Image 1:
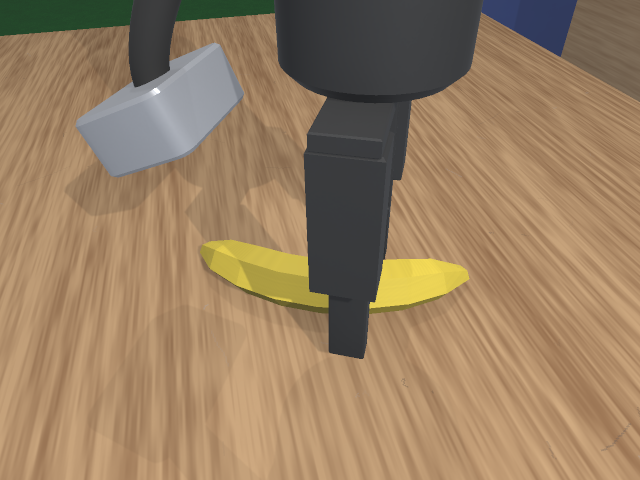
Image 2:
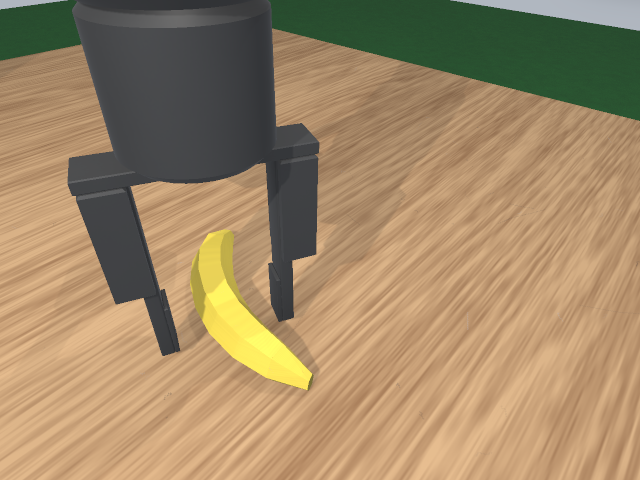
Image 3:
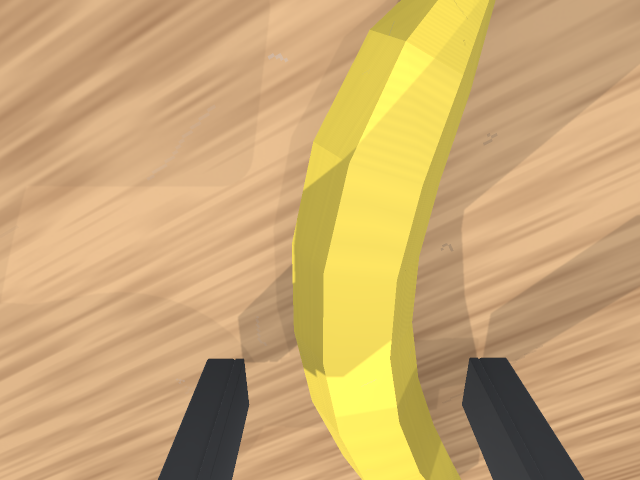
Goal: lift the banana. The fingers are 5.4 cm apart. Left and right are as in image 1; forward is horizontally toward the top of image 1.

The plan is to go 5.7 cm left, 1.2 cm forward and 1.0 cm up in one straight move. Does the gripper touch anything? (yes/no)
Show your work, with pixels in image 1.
Path of the gripper's tip: (360, 295) to (240, 264)
Height above the table: 0.8 cm to 1.9 cm
Nothing is in the way.
Answer: no
